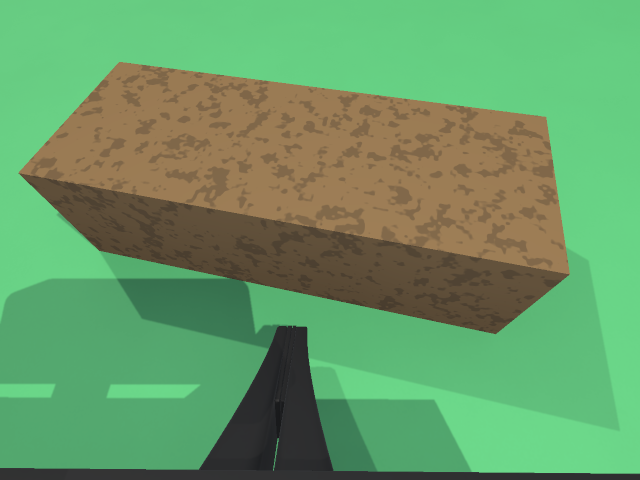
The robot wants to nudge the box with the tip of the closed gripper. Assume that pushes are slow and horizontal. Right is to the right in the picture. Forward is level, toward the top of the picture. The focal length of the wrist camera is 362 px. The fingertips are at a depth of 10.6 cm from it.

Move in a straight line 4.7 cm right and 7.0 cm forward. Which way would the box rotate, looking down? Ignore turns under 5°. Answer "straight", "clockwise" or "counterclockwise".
counterclockwise

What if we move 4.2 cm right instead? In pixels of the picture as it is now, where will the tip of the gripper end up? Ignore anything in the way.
(435, 340)

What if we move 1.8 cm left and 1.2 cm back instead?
(226, 384)
